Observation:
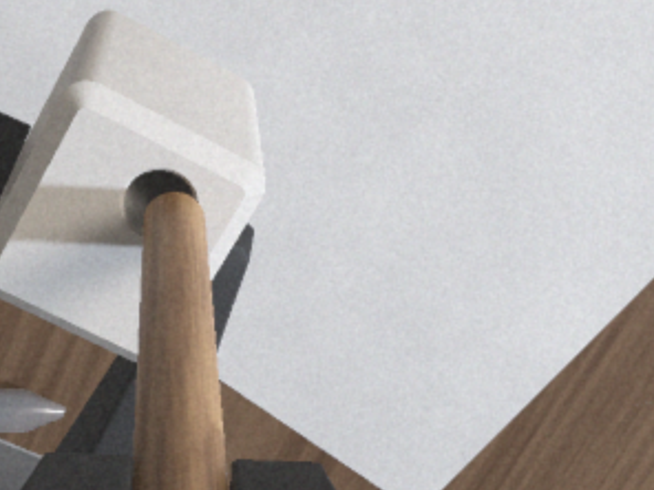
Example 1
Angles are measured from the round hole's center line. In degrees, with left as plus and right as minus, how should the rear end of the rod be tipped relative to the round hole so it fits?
+2°
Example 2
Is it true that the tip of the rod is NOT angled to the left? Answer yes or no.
no
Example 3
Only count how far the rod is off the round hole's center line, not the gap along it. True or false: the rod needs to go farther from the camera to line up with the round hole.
False
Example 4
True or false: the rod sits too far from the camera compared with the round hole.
True
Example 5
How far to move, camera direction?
2 mm toward the camera.
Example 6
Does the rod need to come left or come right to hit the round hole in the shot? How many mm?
Left, 2 mm
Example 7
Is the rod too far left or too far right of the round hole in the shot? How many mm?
Right, 2 mm
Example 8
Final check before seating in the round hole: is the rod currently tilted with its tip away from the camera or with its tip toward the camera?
It is tilted with its tip 2° away from the camera.
